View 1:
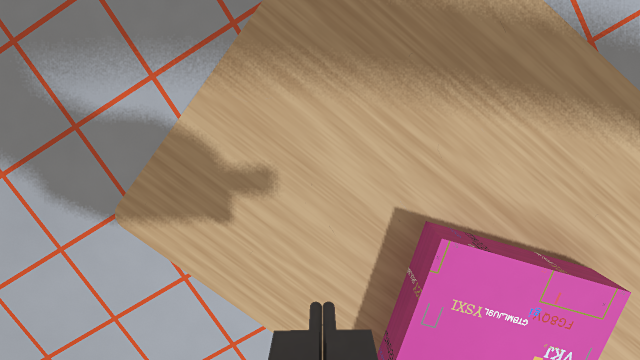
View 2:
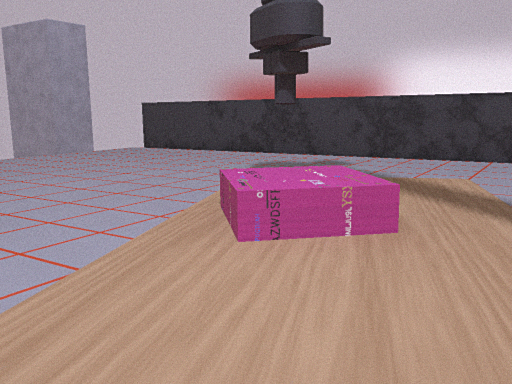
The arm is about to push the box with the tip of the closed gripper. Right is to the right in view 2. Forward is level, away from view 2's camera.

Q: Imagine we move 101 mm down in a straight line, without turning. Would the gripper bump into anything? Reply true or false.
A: true
